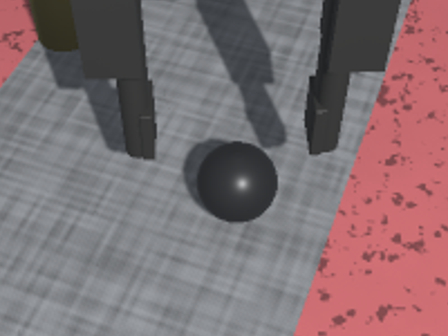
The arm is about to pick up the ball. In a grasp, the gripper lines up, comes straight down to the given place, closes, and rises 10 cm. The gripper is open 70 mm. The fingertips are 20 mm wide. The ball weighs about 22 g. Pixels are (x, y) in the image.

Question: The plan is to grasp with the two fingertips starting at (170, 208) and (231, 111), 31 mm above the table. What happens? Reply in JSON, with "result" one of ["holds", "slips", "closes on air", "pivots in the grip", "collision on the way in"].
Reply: {"result": "slips"}
